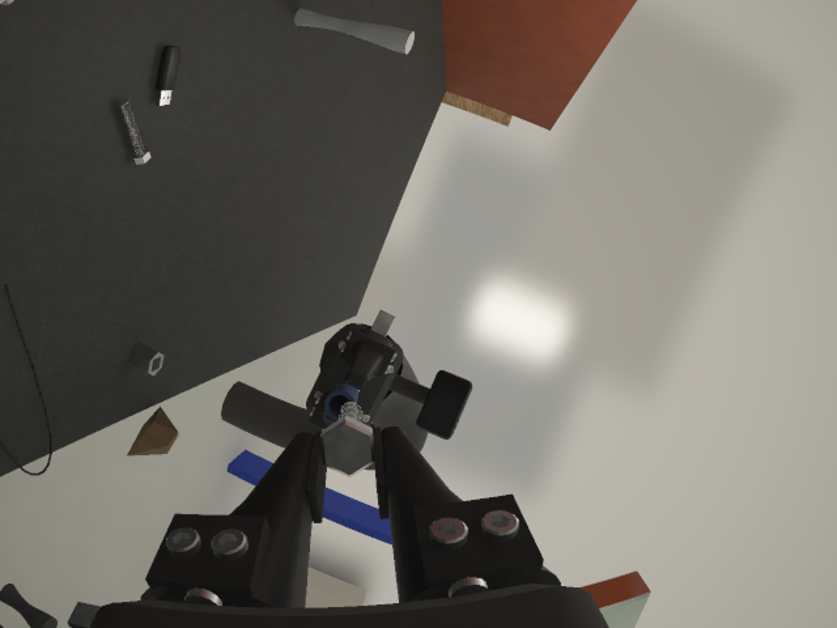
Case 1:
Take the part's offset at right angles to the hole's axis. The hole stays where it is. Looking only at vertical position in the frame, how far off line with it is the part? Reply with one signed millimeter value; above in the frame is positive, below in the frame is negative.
+1.8 mm

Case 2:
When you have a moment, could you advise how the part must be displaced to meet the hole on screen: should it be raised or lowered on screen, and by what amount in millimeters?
Lowered, 1.8 mm

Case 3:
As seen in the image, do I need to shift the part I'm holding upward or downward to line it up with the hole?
downward

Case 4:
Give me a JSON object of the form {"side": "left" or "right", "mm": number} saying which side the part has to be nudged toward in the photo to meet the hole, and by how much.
{"side": "left", "mm": 6.0}

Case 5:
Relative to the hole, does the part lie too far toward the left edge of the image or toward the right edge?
It lies too far toward the right edge.

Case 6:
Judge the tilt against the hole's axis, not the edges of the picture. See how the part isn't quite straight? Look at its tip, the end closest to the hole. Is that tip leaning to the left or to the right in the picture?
Left
